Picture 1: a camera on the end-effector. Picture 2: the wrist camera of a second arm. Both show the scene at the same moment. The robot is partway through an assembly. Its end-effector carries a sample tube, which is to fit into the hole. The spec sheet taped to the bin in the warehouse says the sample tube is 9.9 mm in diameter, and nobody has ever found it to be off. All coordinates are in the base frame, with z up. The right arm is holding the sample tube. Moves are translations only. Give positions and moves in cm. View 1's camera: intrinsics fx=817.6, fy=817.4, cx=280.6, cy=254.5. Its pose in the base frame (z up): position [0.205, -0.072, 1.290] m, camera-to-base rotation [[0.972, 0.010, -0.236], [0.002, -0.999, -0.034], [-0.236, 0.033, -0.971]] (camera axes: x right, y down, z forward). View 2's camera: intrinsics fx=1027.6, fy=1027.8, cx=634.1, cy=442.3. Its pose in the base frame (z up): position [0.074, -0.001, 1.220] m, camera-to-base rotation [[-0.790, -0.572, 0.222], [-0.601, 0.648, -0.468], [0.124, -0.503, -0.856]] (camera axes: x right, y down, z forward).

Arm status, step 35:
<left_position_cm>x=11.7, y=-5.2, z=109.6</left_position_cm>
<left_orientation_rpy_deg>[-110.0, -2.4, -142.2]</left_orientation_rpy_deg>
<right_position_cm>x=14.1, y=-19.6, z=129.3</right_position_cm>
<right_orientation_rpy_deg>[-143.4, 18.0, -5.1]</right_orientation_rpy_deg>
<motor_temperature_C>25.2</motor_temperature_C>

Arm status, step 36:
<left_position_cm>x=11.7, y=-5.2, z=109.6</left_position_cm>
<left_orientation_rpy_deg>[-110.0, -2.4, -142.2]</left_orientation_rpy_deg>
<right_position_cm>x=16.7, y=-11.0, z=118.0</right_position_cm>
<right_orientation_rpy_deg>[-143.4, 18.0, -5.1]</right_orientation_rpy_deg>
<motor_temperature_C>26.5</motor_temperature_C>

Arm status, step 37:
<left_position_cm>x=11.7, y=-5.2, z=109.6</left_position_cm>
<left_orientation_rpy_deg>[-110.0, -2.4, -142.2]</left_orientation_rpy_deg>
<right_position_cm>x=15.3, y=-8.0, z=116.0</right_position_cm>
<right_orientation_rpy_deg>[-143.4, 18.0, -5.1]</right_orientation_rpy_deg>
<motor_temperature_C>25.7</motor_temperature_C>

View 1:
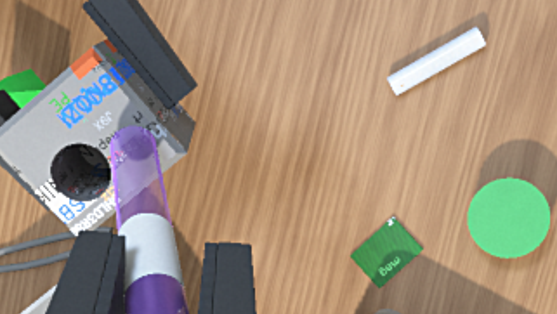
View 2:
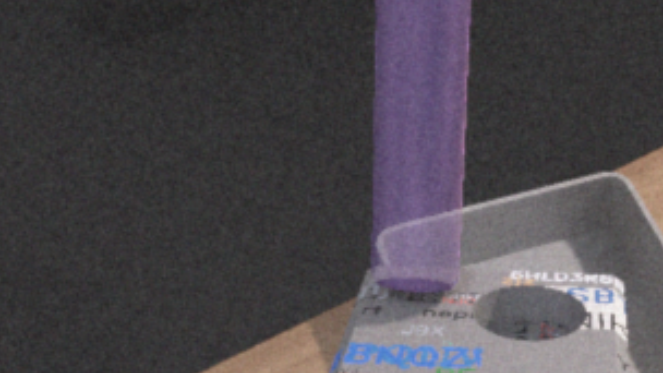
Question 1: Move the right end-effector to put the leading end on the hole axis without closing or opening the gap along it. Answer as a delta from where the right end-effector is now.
x=-1.2, y=-0.6, z=0.2
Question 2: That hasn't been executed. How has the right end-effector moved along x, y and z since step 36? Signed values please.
x=-1.4, y=3.0, z=-2.0
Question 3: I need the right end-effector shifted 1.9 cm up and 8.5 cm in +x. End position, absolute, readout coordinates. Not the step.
x=23.8, y=-8.0, z=117.9
